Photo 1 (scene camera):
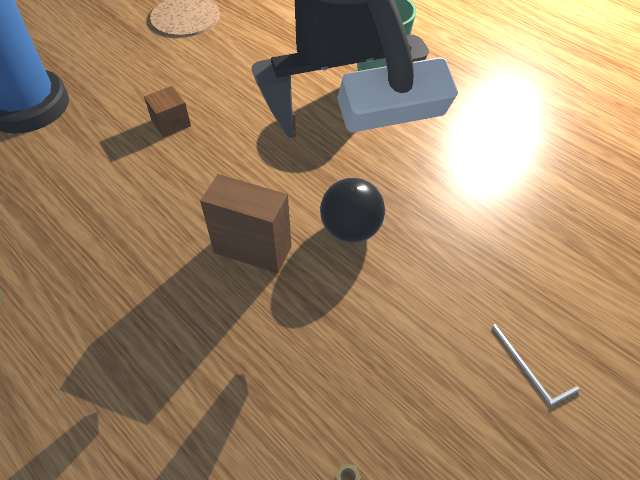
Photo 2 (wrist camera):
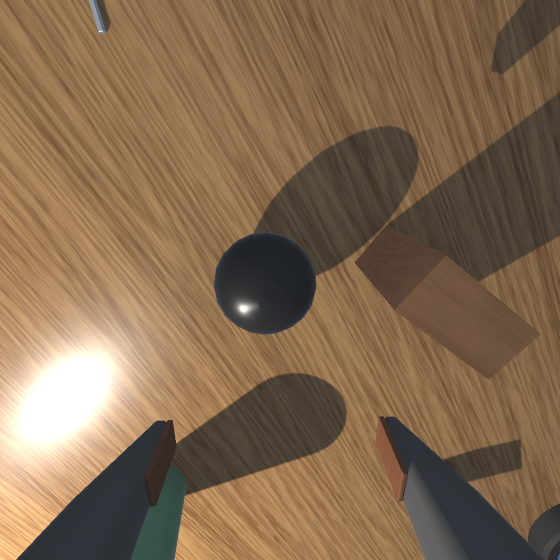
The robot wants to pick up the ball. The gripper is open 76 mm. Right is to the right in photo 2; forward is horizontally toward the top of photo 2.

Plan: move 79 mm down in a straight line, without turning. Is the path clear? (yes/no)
yes
